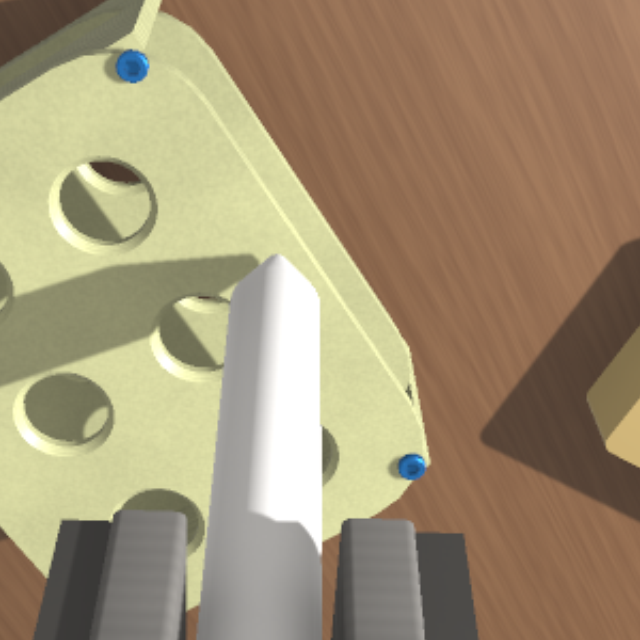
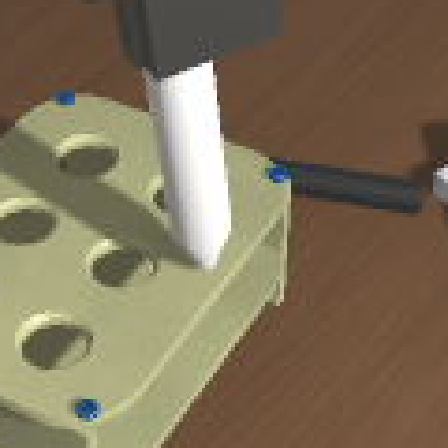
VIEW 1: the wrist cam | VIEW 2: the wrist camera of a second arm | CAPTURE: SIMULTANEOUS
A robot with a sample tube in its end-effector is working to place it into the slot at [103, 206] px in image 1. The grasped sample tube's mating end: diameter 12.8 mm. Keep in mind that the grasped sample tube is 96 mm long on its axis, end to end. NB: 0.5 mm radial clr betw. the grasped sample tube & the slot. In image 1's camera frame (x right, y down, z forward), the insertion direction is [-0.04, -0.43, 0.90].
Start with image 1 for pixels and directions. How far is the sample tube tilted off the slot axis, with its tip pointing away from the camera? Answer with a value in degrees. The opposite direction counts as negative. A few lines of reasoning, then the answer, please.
If it were straight, the sample tube would be seen about 26° from end-on
It's seen about 32° from end-on
Its rear end leans 32 - 26 = 6° away from the camera, so its tip points toward the camera
So: -6

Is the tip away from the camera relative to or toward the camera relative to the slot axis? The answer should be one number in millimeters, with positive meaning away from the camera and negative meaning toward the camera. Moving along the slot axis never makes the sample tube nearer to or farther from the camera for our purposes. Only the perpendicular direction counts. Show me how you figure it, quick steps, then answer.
Image 1: tip at (276, 263), slot at (103, 206)
Image 2: tip at (206, 264), slot at (182, 192)
Let g be the gap along the axis, d the offset away from image 1's camera, and s the offset to the right in image 1
s ≈ 26.8 mm
In image 1 it looks 0.2 mm out along the axis: 0.41 g + 0.9 d - 0.15 s = 0.2
In image 2 it looks -15.5 mm out along the axis: 0.75 g - 0.2 d - 0.63 s = -15.5
Solving: g = 2.8 mm, d = 3.4 mm
So: 3.4

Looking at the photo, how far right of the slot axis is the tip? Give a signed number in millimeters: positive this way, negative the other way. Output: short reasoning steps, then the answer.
Tip at (276, 263), slot at (103, 206)
Gap along the axis ≈ 2.8 mm
Pushed straight in, it lands at (276, 255)
Its miss has a component of 179.0 px right
Scale that way ≈ 6.69 px/mm
Offset = 179.0 / 6.69 = 26.8 mm
So: 26.8
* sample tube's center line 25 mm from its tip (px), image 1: (272, 362)
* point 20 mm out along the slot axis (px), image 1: (84, 265)
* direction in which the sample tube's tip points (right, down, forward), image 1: [-0.02, -0.53, 0.85]
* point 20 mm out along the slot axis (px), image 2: (182, 123)
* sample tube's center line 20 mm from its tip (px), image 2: (196, 197)
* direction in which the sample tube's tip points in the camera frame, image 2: [0.17, 0.72, 0.67]
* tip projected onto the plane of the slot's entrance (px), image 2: (206, 274)

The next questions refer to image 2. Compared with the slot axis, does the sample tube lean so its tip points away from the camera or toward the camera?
away

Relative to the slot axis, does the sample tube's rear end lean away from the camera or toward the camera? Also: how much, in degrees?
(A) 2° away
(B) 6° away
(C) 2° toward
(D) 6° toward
C
